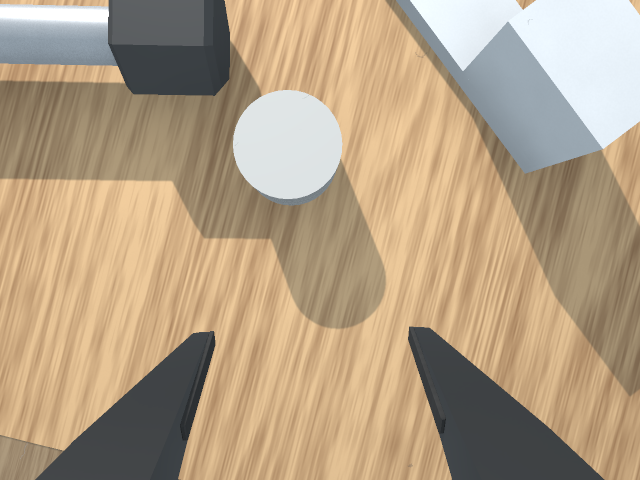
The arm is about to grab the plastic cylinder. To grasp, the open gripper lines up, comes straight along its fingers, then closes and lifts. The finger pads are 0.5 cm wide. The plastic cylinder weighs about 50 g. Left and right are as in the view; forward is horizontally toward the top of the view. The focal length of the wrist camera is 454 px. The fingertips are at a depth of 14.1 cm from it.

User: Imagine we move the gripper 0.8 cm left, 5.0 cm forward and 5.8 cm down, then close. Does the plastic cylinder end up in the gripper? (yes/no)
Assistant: no

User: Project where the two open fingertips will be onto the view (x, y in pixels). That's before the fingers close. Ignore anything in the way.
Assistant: (225, 193) and (361, 191)

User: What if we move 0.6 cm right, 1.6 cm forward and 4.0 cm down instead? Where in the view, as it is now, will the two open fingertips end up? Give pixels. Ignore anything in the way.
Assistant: (250, 275) and (401, 272)

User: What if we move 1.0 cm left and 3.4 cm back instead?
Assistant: (182, 447) and (376, 441)

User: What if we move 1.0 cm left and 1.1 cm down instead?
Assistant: (192, 330) and (372, 326)
